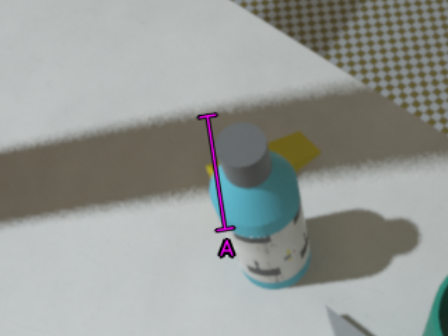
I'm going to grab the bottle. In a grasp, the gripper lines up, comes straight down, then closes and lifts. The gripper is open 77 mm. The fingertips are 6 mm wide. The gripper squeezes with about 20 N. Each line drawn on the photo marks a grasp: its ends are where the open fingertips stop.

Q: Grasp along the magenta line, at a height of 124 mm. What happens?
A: A finger catches its edge, and pushes it aside.
